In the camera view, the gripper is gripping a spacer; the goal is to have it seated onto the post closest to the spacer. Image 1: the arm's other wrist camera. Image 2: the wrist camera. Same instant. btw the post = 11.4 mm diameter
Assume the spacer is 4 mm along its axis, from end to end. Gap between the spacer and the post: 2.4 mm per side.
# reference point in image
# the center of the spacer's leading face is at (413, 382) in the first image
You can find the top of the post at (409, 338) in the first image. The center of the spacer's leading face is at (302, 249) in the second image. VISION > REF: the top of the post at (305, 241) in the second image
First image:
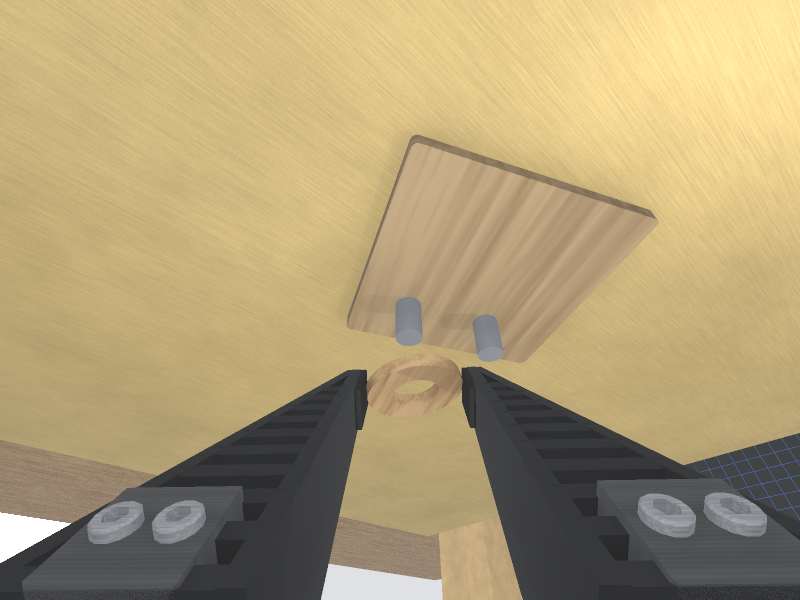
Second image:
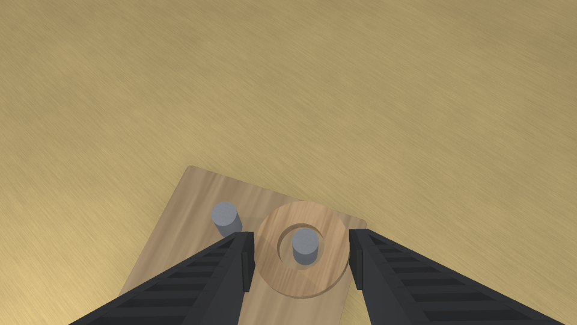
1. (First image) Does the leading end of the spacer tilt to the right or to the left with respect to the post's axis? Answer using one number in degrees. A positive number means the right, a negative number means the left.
-8

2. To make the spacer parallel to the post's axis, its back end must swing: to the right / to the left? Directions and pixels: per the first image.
Left

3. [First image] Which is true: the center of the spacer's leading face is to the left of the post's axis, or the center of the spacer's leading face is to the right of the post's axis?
Right

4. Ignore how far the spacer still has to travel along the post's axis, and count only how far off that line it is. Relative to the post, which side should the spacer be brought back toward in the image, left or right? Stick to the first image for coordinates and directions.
Left

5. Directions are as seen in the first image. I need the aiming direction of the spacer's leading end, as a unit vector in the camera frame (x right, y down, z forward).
[-0.15, -0.72, 0.68]

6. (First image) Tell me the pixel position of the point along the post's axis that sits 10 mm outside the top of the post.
(409, 357)

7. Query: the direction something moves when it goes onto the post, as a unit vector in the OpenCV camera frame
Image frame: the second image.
[0.04, 0.48, 0.88]

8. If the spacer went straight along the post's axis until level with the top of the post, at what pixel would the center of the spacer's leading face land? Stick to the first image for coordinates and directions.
(411, 319)

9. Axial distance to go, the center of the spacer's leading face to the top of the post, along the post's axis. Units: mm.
28.5 mm

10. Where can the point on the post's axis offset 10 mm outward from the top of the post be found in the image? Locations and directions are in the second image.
(305, 233)

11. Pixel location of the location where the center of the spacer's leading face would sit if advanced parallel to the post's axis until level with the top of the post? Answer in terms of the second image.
(302, 269)

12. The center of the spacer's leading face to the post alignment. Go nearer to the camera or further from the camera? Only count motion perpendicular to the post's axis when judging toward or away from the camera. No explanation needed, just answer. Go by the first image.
Further

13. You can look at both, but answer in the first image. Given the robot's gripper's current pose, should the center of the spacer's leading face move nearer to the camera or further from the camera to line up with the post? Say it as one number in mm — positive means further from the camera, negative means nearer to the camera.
12.0

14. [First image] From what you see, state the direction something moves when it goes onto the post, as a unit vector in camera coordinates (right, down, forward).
[0.00, -0.73, 0.68]

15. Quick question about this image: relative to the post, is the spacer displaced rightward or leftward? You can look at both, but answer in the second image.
It's displaced leftward.

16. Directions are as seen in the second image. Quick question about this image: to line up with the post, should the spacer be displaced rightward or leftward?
It should be displaced rightward.
